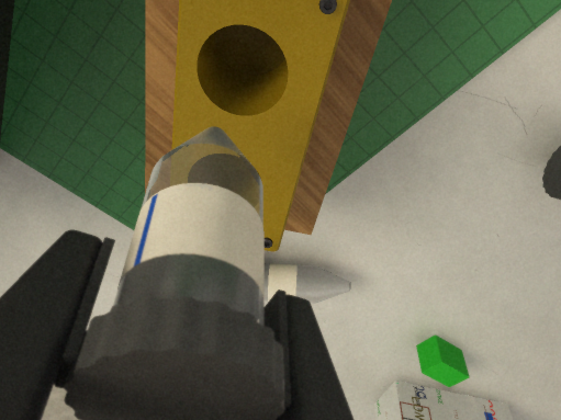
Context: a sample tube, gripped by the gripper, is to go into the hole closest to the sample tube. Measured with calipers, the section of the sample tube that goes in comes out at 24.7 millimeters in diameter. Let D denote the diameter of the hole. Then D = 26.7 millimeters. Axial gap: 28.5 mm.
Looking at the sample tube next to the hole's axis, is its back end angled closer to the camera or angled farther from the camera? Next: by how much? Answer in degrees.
0.7° farther

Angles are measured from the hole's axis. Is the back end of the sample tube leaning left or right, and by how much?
Right, 5.1°

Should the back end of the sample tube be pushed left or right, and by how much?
Left, 5.1°

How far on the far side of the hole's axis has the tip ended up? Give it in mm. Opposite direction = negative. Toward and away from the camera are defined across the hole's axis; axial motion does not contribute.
6

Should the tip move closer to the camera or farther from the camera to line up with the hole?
Closer

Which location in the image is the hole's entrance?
(242,73)

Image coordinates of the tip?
(214,137)

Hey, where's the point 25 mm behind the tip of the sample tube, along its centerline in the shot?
(206,200)

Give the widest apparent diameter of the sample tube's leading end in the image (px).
25

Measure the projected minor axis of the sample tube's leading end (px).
21

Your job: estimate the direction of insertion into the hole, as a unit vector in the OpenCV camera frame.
[0.05, -0.68, 0.73]

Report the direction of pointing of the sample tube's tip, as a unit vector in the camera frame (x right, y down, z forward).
[-0.03, -0.71, 0.70]

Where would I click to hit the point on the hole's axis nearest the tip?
(229,119)

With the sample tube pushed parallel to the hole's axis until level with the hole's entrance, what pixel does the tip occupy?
(229,89)
